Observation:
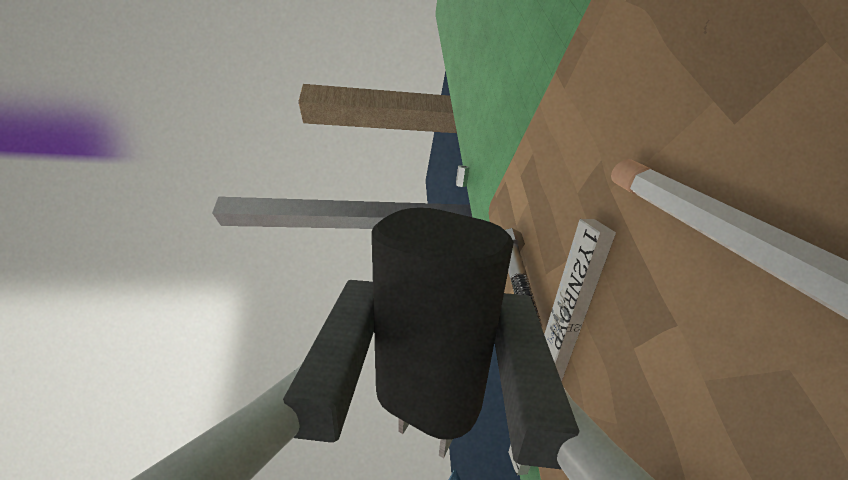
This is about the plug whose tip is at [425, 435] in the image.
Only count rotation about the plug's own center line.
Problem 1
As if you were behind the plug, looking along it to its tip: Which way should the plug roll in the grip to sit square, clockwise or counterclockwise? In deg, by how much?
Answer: 24° counterclockwise
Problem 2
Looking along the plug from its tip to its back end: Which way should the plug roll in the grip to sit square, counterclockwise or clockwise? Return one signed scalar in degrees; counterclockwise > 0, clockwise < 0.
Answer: -24
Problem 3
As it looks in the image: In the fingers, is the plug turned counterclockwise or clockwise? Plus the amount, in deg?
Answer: 24° clockwise
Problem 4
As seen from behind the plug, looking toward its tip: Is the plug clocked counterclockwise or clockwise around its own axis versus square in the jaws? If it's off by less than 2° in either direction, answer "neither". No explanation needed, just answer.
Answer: clockwise
